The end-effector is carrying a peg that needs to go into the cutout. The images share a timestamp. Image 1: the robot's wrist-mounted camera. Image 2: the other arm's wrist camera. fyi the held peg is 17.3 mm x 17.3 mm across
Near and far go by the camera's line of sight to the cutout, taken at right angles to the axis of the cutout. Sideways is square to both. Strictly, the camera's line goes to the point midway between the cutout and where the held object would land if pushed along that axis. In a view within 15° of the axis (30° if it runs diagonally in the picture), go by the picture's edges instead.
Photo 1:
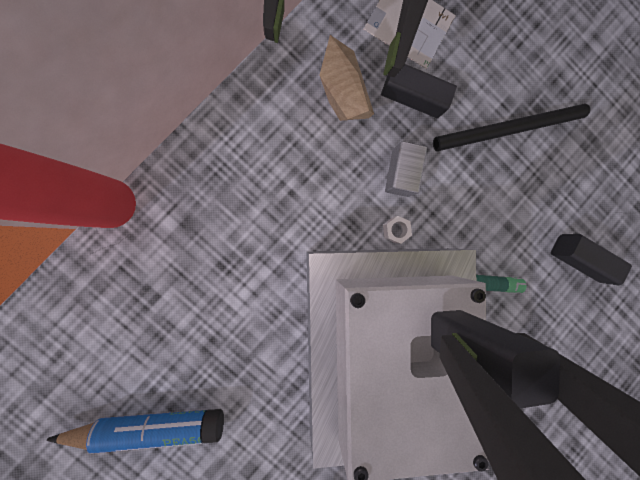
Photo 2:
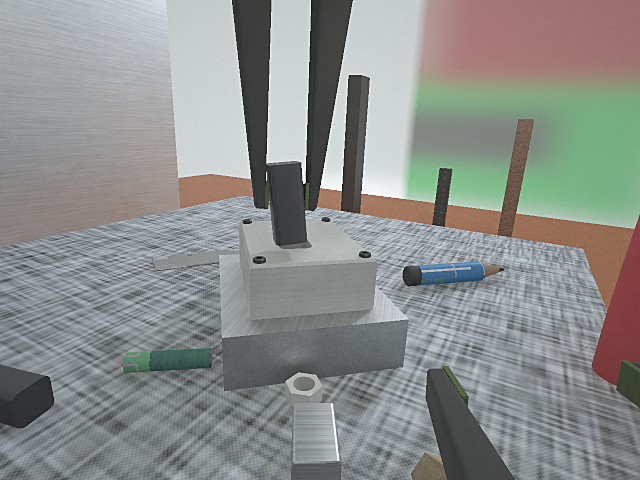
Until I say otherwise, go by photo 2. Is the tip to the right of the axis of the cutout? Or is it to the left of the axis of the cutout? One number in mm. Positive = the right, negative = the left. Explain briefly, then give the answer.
Tip at (290, 240), cutout at (293, 243)
Gap along the axis ≈ 6.8 mm
Pushed straight in, it lands at (289, 251)
Its miss has a component of 3.9 px to the left
Scale that way ≈ 1.72 px/mm
Offset = 3.9 / 1.72 = 2.3 mm
Answer: -2.3

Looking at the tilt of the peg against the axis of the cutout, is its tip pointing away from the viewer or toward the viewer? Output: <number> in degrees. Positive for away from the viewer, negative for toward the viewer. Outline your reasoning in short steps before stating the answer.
If it were straight, the peg would be seen about 73° from end-on
It's seen about 74° from end-on
Its tail end leans 74 - 73 = 1° away from the viewer, so its tip points toward the viewer
Answer: -1

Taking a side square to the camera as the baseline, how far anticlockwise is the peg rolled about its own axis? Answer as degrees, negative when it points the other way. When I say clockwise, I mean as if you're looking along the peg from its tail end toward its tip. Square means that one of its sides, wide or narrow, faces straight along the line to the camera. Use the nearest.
9

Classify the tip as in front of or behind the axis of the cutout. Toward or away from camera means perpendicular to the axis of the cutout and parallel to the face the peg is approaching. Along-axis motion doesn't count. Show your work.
Photo 2: tip at (290, 240), cutout at (293, 243)
Photo 1: tip at (448, 329), cutout at (430, 356)
Let g be the gap along the axis, d the offset away from photo 2's camera, and s the offset to the right in photo 2
s ≈ -2.3 mm
In photo 2 it looks 1.8 mm out along the axis: 0.95 g + 0.3 d = 1.8
In photo 1 it looks -14.3 mm across the axis (down is positive): 0.86 d + 0.51 s = -14.3
Solving: g = 6.7 mm, d = -15.3 mm
Answer: in front
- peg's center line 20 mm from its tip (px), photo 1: (481, 348)
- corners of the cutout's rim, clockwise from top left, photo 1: (410, 336), (450, 334), (450, 376), (410, 378)
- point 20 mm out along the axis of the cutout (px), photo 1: (454, 376)
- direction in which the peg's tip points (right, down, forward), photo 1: [-0.19, -0.04, 0.98]
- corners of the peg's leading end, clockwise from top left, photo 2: (272, 238), (301, 234), (308, 242), (276, 246)
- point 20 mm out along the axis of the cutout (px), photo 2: (294, 211)
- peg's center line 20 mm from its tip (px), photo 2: (286, 204)
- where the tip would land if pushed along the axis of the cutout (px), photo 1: (440, 325)

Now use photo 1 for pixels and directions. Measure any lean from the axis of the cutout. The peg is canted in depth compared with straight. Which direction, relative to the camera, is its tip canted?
Toward the camera

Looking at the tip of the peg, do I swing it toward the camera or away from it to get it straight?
Away
